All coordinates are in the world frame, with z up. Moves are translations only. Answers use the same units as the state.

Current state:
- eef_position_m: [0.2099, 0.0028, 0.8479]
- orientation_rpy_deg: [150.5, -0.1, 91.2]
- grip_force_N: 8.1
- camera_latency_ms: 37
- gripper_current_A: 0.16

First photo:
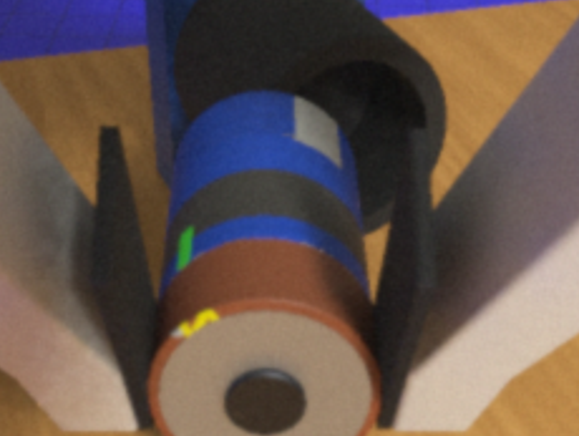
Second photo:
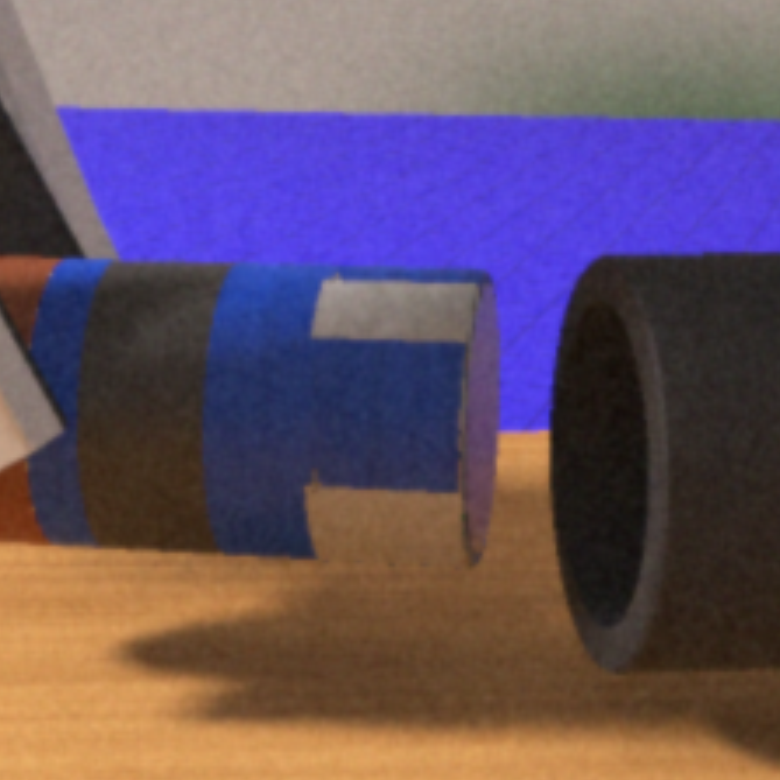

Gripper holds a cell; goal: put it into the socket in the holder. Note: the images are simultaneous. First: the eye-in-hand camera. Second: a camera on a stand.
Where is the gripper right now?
[0.2099, 0.0028, 0.8479]
